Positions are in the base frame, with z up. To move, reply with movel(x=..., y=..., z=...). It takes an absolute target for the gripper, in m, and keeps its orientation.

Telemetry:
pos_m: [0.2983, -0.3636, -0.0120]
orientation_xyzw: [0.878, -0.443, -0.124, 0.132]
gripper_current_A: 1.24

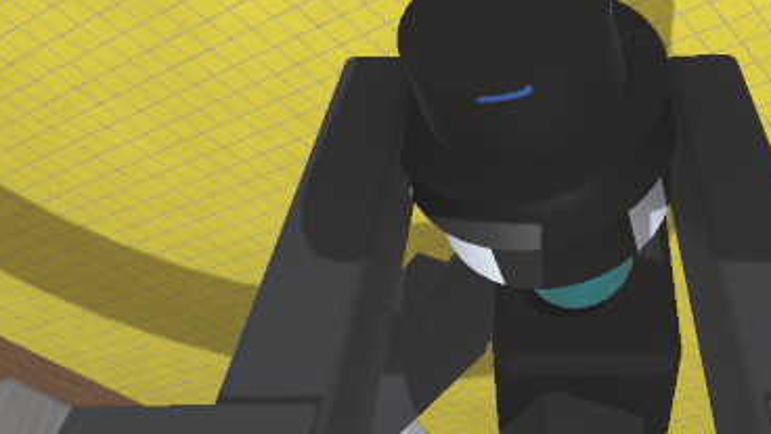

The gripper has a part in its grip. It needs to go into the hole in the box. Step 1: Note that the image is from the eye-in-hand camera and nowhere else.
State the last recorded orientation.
[0.878, -0.443, -0.124, 0.132]

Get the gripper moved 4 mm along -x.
movel(x=0.2943, y=-0.3636, z=-0.0120)
